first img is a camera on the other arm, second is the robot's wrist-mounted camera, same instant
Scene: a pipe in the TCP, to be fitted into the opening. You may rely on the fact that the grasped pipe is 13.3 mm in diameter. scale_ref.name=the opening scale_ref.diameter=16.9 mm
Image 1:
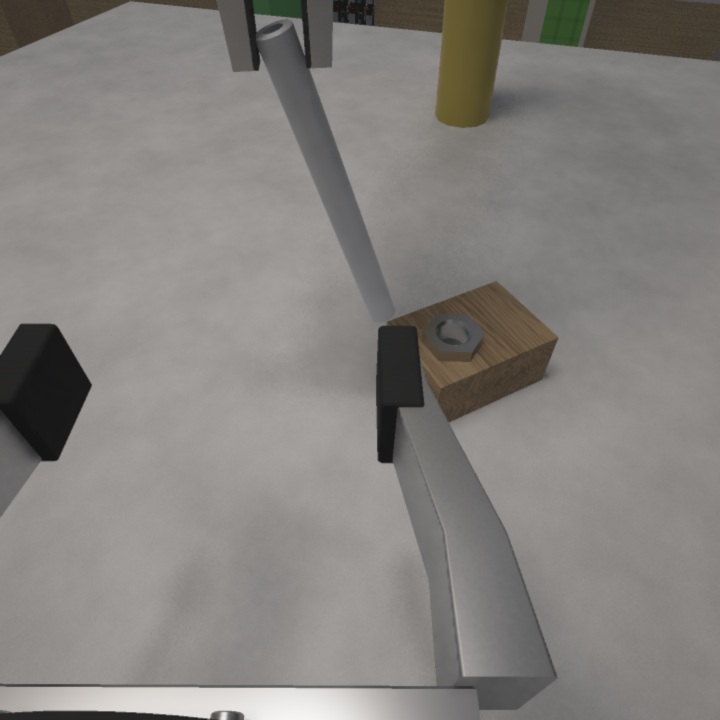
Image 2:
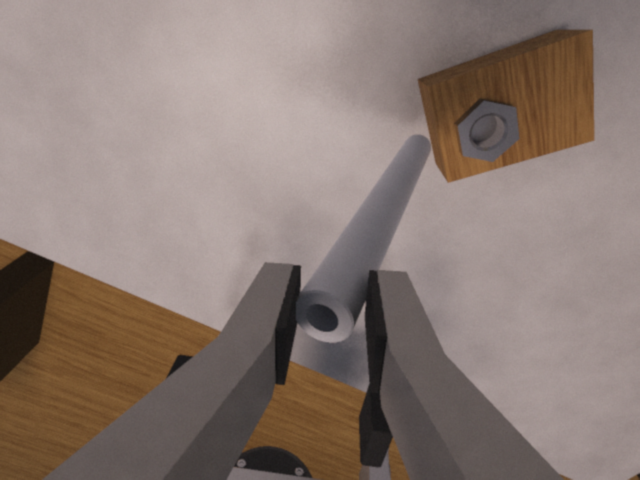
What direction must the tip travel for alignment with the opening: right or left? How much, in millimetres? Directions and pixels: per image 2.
Right, 41 mm
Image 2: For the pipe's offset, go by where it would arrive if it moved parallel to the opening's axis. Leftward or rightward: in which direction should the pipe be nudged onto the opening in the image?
Rightward
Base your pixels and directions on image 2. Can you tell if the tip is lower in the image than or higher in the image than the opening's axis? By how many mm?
Lower, 3 mm
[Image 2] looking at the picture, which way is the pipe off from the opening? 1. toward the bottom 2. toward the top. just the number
1
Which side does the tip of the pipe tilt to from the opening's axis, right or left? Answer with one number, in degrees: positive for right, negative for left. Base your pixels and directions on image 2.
17
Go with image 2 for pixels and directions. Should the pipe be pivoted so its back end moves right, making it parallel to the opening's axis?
Yes
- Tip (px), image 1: (382, 312)
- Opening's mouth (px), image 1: (453, 332)
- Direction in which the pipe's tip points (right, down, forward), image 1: [0.29, 0.61, 0.74]
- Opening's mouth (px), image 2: (488, 132)
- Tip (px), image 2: (417, 148)
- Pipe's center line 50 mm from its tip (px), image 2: (398, 182)
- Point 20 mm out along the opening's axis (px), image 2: (501, 142)
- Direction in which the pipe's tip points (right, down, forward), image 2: [0.36, -0.46, 0.81]
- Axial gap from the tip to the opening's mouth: 22 mm
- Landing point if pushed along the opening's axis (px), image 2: (410, 136)
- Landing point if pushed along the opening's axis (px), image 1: (381, 343)
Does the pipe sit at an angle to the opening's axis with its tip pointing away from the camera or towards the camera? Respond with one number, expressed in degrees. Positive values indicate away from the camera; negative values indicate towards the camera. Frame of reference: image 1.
5
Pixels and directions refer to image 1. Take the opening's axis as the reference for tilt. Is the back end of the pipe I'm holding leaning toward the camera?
Yes.
